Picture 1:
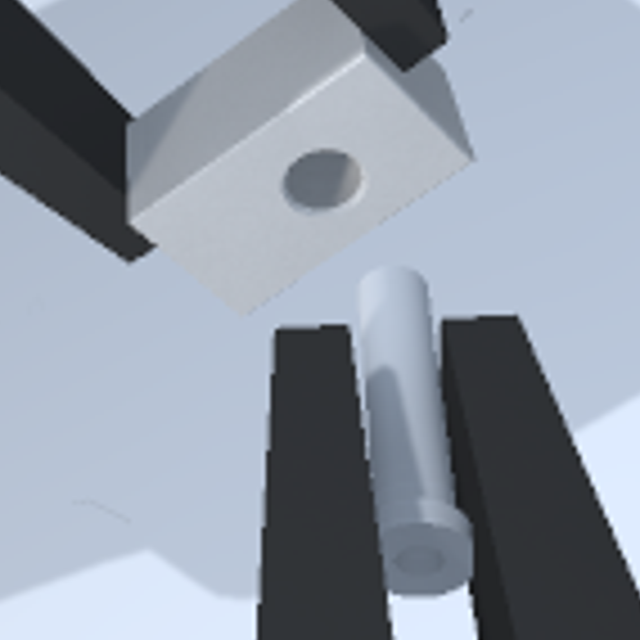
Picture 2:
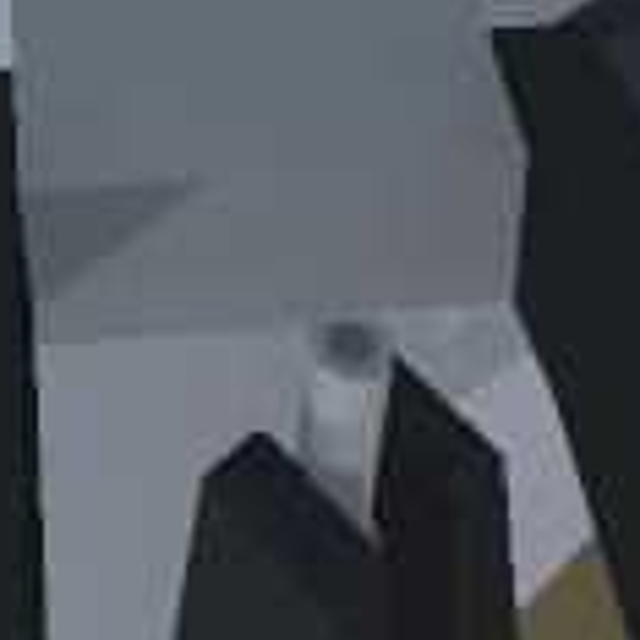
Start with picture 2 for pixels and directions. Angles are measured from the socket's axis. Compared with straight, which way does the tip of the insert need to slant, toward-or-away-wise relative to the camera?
Toward the camera

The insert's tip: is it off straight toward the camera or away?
Away, by 4°.

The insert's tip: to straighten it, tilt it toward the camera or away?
Toward, by 4°.

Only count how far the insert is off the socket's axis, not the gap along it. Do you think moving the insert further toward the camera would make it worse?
No

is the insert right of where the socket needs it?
yes

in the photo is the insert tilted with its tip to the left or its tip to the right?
right

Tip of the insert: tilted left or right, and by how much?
Right by 4°

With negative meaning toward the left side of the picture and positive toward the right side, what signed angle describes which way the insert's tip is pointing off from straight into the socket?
+4°
